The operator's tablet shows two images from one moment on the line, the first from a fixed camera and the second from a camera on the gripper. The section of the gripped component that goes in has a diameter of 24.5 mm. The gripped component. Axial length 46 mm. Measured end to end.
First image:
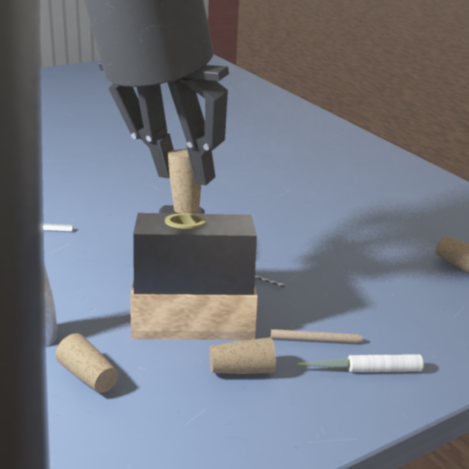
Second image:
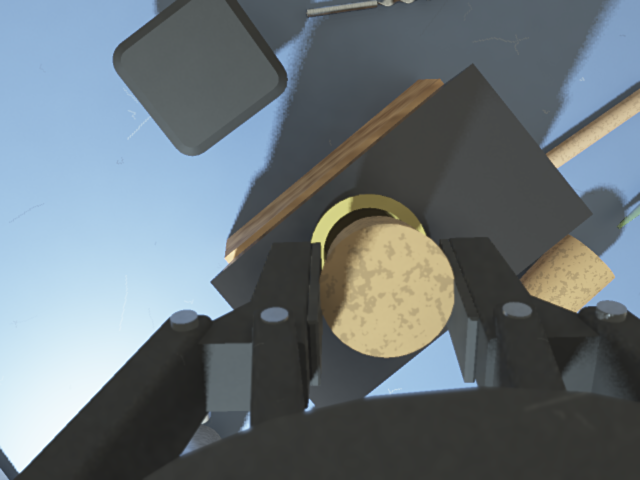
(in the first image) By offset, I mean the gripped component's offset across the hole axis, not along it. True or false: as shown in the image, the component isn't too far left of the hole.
True
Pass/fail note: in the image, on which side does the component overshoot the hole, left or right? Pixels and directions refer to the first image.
Right
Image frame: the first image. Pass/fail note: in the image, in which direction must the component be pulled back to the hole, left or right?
Left
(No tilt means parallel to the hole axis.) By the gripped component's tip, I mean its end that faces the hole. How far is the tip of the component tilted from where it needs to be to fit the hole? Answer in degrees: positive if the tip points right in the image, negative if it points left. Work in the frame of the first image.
+2.5°
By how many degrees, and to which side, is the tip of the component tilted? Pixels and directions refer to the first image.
2.5° to the right
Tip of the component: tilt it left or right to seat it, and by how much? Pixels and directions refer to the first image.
Left by 2.5°
